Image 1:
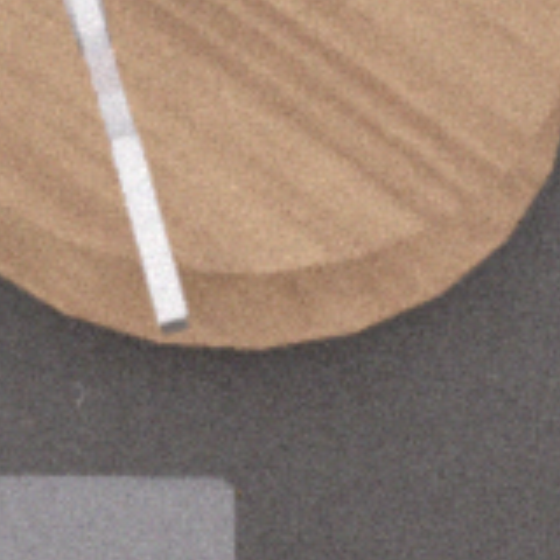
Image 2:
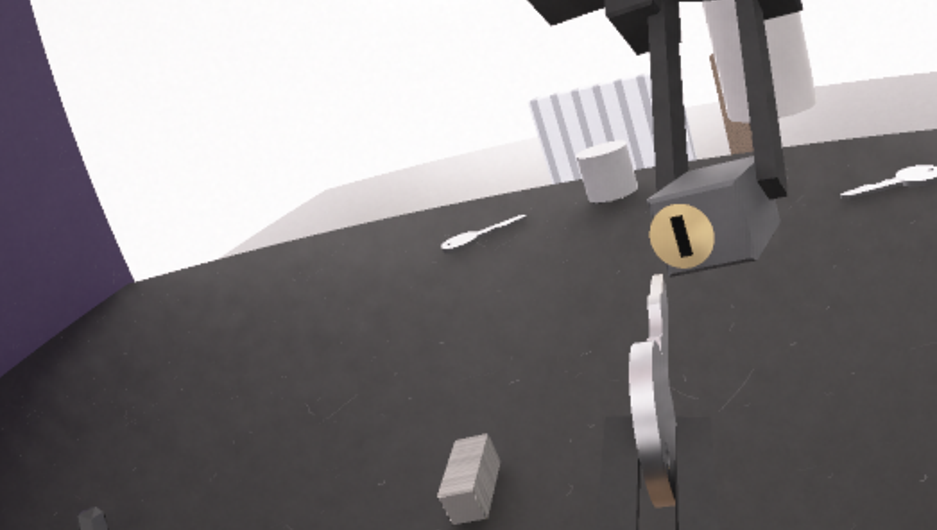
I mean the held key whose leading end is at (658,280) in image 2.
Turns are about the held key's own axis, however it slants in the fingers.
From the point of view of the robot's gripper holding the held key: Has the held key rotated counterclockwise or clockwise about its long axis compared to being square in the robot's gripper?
Counterclockwise
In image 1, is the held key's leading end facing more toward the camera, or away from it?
Toward
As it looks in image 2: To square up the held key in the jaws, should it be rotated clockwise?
Yes
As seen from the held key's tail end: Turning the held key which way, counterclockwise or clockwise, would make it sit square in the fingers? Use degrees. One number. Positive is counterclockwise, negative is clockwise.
-11
